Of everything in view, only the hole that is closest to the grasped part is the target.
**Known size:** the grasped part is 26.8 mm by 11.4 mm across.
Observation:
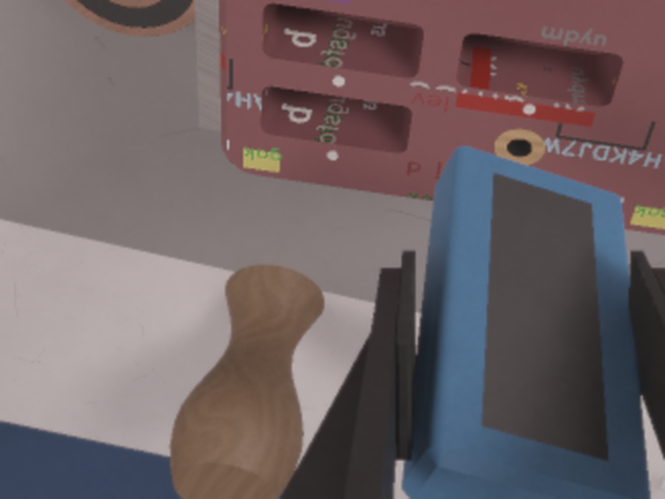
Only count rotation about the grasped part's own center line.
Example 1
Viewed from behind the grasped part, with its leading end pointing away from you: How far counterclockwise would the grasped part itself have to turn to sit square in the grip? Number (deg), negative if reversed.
19.8

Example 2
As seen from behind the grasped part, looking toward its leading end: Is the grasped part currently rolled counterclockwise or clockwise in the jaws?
Clockwise

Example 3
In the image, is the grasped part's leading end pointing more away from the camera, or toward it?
Away

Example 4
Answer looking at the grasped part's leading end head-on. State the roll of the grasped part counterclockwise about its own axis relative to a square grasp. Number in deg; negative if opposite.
19.8
